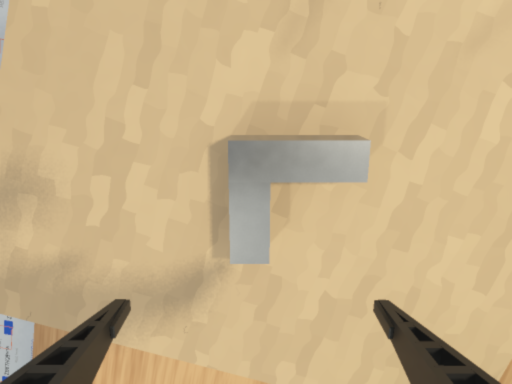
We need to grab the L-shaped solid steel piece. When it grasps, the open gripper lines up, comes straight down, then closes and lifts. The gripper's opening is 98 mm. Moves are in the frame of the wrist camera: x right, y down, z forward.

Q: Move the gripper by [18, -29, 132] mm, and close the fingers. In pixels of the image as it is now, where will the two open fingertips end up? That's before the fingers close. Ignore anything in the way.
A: [213, 213] and [343, 214]

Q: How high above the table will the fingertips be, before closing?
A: 4 mm

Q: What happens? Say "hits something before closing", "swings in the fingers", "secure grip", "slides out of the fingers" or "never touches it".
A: swings in the fingers
